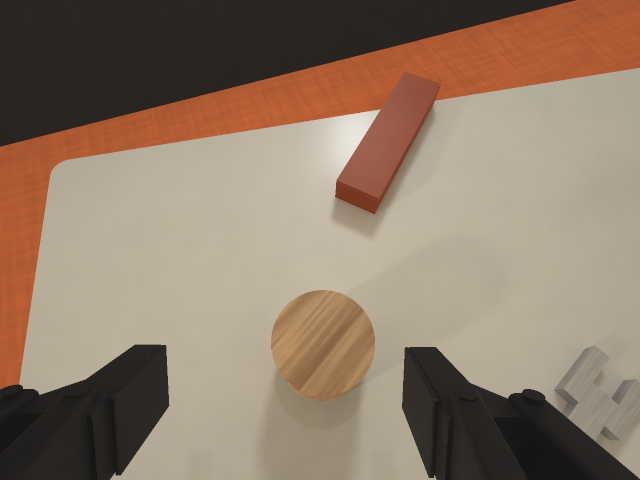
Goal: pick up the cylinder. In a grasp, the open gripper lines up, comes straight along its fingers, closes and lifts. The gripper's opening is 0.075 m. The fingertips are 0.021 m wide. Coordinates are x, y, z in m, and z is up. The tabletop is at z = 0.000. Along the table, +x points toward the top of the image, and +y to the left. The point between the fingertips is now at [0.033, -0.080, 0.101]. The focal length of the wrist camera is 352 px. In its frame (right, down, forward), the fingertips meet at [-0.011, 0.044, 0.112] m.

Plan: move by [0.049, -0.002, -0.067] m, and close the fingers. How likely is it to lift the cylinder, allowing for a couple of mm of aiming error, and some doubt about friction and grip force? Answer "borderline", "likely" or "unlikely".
borderline
